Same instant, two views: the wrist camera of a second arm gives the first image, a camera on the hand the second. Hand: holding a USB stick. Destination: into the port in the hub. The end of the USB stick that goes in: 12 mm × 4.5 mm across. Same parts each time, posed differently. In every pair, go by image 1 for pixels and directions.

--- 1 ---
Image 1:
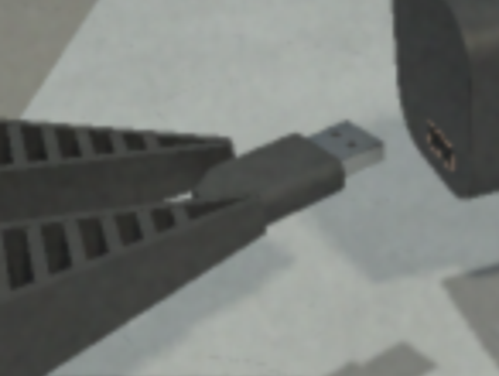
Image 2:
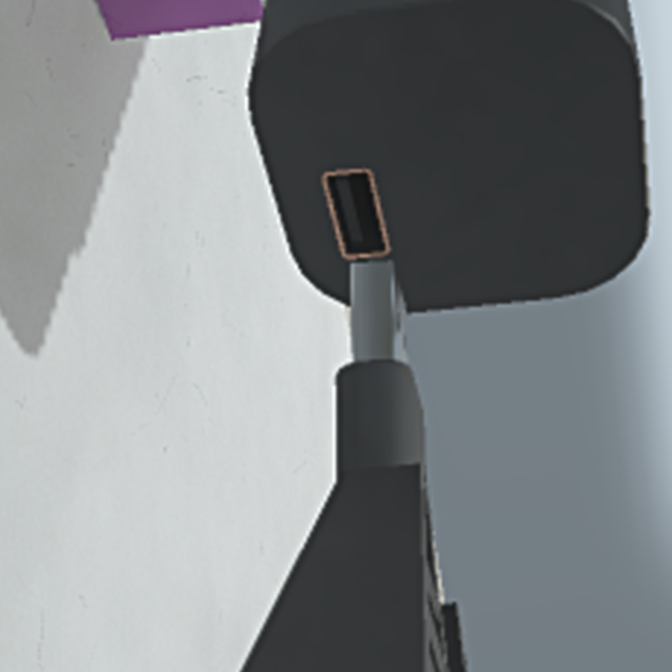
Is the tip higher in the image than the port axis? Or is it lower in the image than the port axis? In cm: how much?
0.45 cm higher
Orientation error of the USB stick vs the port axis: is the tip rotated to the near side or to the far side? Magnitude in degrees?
18.3° to the far side
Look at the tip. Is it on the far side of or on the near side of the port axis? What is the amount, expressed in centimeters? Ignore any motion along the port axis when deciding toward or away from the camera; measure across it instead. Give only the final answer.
0.04 cm to the far side
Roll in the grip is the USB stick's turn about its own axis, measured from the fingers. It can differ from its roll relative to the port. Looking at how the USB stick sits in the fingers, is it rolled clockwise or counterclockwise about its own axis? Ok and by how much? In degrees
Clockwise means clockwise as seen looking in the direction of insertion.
3.6° clockwise
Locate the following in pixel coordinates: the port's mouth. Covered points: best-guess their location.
(440, 145)
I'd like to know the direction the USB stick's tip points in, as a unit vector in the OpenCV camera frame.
[0.70, -0.40, 0.58]
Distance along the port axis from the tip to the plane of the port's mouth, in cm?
1.52 cm

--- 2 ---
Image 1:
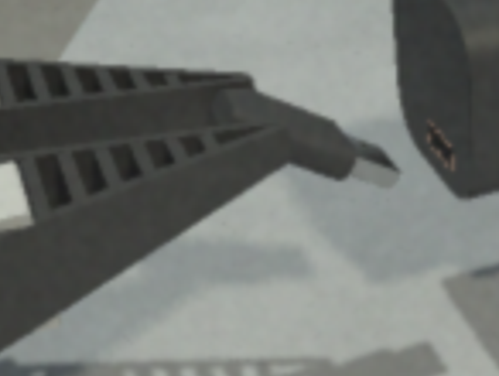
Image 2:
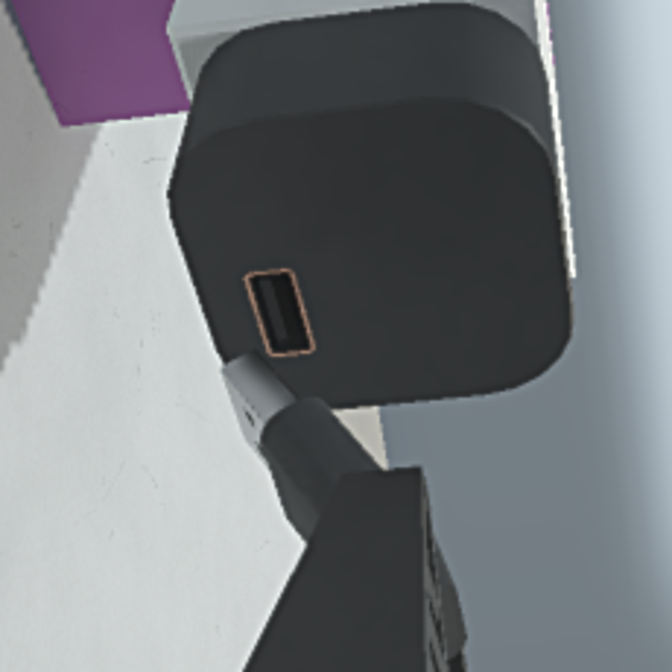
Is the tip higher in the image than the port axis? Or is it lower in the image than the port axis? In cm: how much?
0.23 cm lower
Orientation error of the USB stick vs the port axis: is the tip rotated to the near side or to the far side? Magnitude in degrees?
21.2° to the far side
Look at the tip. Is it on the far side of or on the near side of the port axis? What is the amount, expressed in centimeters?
0.08 cm to the far side
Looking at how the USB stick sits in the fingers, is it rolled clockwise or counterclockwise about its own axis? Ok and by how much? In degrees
0.7° clockwise
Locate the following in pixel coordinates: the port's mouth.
(440, 145)
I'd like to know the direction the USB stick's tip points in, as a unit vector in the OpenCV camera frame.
[0.74, 0.26, 0.62]
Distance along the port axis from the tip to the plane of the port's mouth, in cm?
1.22 cm

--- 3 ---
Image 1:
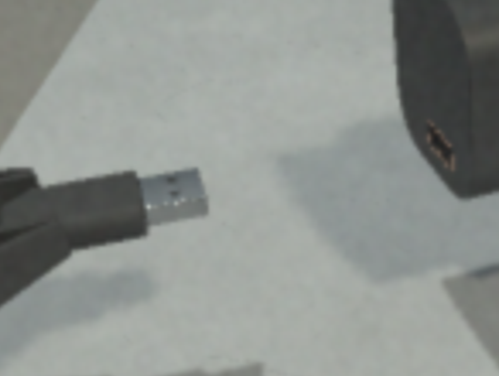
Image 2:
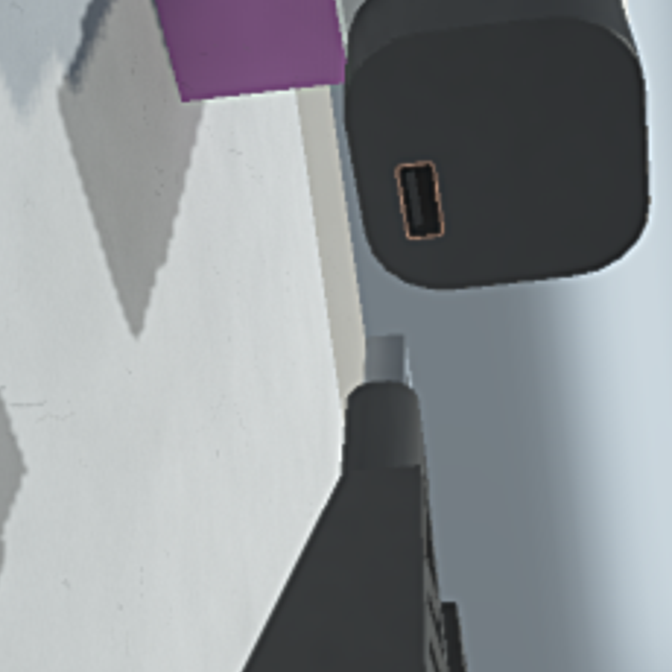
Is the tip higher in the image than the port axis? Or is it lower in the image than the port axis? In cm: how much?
0.13 cm higher
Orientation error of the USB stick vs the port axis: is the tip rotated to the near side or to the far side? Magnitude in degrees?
3.5° to the near side
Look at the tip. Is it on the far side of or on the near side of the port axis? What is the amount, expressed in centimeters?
0.81 cm to the far side
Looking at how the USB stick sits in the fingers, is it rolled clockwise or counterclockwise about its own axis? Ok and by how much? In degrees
3.6° clockwise
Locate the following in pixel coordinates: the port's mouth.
(440, 145)
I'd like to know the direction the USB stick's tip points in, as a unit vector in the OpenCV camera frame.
[0.94, -0.20, 0.28]
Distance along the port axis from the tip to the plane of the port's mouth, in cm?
4.85 cm

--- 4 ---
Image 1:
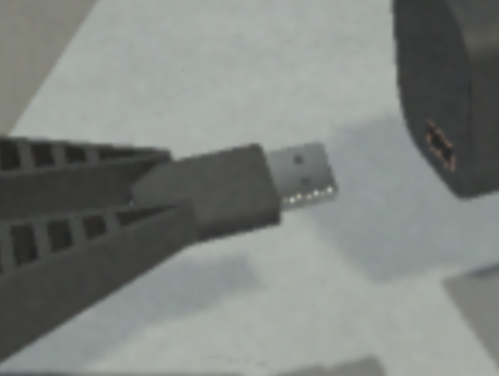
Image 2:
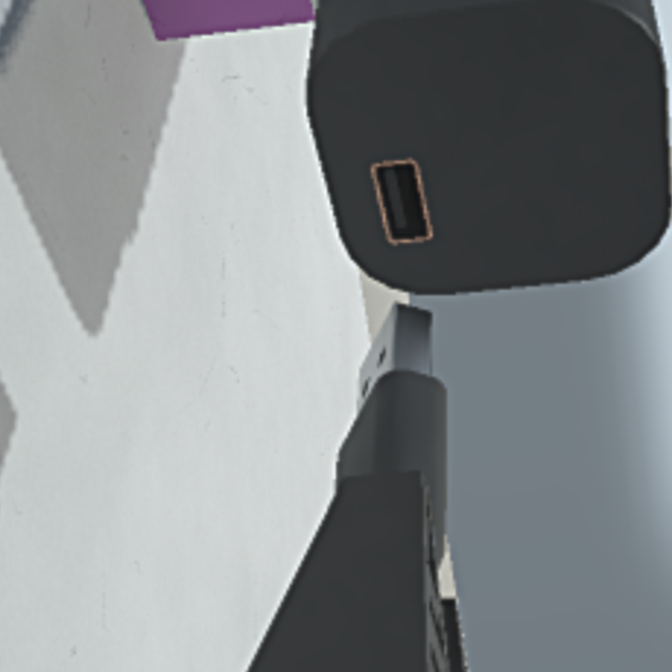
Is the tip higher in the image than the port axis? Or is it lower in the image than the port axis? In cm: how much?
0.01 cm lower
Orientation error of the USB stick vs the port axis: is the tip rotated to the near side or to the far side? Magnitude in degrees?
0.0°
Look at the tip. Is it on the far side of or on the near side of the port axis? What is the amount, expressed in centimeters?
0.01 cm to the far side
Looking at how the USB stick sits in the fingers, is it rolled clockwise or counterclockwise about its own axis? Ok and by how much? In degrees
30.0° clockwise
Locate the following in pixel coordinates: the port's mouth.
(440, 145)
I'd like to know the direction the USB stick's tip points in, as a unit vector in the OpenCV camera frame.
[0.91, -0.23, 0.34]
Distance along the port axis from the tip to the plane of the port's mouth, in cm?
2.43 cm
